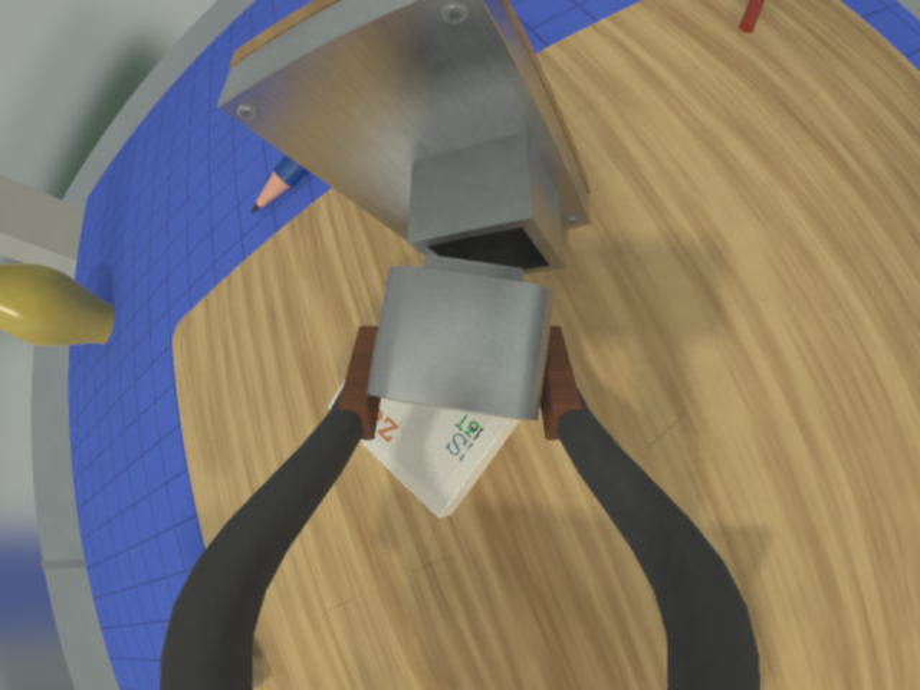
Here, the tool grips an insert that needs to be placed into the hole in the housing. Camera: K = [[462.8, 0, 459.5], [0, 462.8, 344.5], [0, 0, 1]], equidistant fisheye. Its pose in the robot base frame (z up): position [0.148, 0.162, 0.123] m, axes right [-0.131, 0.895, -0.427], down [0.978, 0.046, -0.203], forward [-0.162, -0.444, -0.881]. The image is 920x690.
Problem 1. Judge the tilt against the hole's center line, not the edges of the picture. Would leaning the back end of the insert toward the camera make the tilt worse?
No
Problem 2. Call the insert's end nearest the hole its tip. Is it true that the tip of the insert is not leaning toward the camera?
No
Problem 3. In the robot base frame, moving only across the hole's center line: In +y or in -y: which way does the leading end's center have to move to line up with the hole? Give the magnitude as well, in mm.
+y, 3 mm
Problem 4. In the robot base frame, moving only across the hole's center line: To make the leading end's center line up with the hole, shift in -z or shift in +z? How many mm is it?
-z, 4 mm
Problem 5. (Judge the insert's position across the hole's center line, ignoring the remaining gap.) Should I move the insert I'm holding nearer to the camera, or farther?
I should move it farther.
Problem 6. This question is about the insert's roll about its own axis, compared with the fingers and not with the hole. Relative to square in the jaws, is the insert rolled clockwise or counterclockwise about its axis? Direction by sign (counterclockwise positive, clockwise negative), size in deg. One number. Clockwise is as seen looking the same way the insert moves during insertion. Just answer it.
+0.3
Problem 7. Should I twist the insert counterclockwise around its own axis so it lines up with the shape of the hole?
Yes
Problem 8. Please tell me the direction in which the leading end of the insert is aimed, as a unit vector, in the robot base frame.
[-1.00, 0.02, 0.00]
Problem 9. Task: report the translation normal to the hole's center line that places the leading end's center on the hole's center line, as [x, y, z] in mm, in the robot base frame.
[-0.4, 3.0, -4.4]
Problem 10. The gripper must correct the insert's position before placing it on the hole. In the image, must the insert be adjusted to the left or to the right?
To the right
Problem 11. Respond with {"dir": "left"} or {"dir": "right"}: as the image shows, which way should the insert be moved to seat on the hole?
{"dir": "right"}
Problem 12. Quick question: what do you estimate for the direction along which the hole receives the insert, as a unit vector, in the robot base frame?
[-0.99, -0.14, 0.00]
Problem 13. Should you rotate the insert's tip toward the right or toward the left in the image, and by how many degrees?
Toward the left, 8.9°
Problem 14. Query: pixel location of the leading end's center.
[474, 275]
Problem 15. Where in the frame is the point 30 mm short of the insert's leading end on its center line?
[455, 397]
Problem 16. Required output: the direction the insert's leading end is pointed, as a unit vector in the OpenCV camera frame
[0.15, -0.98, 0.15]
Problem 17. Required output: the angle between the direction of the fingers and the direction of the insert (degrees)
41.9 degrees
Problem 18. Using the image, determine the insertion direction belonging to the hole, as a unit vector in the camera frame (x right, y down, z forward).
[0.00, -0.97, 0.22]
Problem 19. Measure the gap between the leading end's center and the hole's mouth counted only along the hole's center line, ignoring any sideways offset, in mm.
6 mm
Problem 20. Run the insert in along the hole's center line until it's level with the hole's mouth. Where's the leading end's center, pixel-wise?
[473, 251]
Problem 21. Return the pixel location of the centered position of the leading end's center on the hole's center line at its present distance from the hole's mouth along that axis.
[492, 279]
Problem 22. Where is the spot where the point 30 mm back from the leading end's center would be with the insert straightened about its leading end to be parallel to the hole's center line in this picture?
[474, 398]
